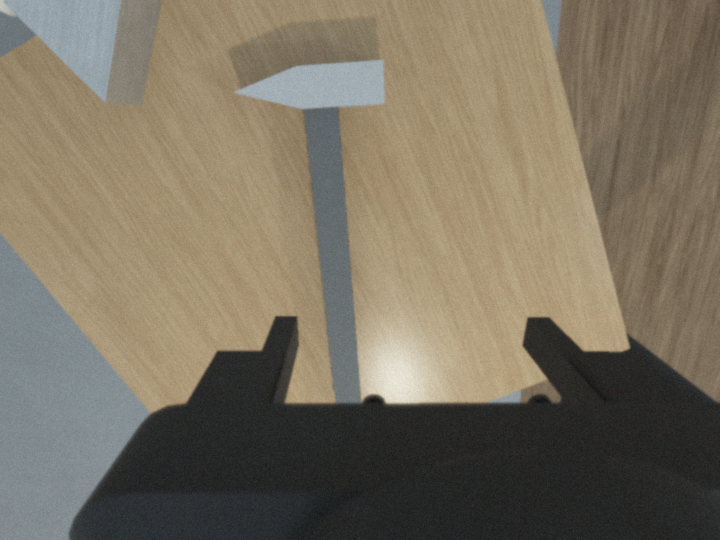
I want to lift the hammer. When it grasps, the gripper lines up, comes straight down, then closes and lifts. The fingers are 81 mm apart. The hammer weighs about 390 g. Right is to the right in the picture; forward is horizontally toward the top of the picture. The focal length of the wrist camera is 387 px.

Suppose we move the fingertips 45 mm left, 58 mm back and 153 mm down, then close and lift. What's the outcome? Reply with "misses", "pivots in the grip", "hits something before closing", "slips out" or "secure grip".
pivots in the grip
